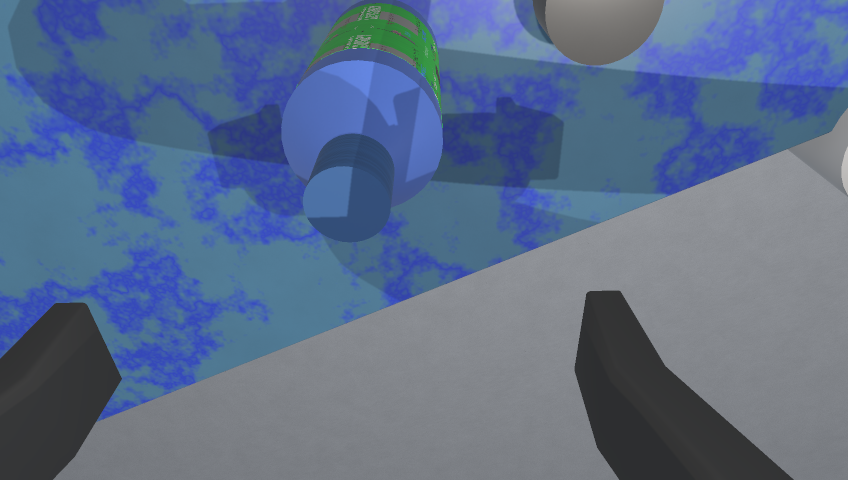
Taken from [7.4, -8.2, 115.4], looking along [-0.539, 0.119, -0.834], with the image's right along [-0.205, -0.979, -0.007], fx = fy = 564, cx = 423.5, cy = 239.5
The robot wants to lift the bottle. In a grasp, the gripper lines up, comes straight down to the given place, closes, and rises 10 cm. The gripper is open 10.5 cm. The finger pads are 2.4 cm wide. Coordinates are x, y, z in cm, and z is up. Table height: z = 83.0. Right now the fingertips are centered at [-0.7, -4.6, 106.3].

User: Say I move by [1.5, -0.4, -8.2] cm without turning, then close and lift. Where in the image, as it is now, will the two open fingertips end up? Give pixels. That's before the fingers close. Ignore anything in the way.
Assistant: [211, 132] and [533, 122]

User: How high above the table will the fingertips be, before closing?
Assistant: 15.1 cm

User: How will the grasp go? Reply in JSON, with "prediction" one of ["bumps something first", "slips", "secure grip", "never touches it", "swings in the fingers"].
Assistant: {"prediction": "slips"}

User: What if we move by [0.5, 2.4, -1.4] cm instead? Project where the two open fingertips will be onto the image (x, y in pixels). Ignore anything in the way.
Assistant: [31, 303] and [462, 293]

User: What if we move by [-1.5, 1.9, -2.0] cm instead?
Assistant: [103, 340] and [492, 332]

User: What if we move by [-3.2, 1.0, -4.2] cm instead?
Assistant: [191, 327] and [522, 320]
